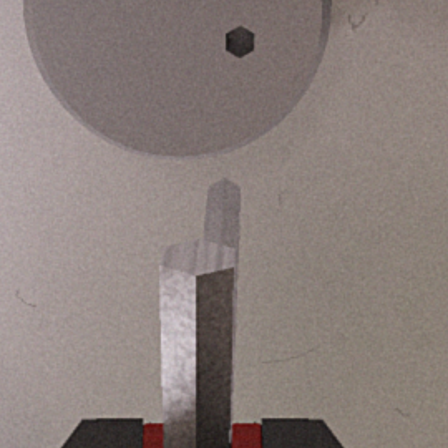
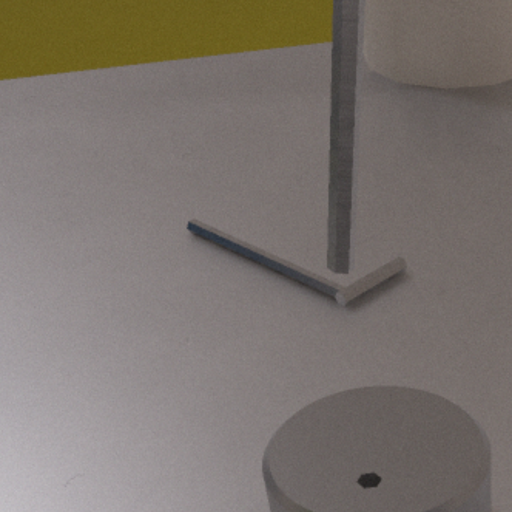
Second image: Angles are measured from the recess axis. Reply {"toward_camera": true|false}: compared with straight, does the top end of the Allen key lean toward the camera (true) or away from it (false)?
{"toward_camera": false}

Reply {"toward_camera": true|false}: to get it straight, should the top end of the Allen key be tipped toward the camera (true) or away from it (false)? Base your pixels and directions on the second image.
{"toward_camera": true}

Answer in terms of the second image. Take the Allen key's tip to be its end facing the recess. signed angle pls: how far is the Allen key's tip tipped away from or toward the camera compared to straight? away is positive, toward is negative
-3°

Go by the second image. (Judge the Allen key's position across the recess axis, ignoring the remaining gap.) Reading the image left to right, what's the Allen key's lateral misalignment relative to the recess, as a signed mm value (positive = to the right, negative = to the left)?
-1 mm

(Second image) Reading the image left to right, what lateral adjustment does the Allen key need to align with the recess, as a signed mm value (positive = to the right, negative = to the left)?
+1 mm

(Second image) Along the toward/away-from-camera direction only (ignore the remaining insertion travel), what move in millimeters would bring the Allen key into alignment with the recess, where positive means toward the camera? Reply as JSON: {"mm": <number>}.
{"mm": 3}

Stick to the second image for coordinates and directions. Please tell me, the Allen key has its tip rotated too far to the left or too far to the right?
Too far to the left.

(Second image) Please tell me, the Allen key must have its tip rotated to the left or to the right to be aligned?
To the right.
